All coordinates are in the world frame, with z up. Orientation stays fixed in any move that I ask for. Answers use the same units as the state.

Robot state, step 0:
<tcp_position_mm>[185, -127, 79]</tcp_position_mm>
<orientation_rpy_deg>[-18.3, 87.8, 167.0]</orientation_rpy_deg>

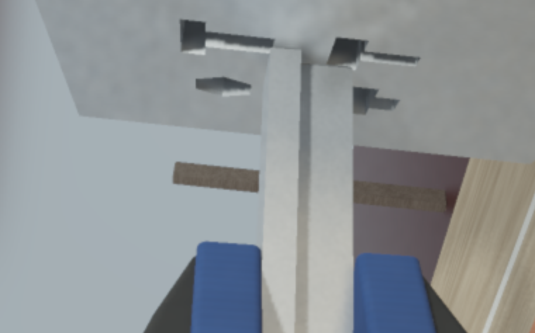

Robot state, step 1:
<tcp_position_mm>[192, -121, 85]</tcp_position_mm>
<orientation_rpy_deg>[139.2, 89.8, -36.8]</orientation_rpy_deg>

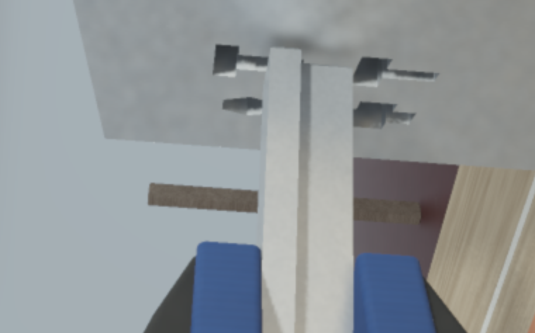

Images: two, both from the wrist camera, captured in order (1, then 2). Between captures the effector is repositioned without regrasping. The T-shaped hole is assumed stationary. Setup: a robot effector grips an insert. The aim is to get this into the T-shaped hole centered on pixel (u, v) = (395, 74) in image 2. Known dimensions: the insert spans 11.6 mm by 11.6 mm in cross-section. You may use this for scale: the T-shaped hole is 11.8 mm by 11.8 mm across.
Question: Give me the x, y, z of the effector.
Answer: [192, -121, 85]

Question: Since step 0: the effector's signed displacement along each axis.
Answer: [7, 6, 6]

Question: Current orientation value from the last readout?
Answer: [139.2, 89.8, -36.8]
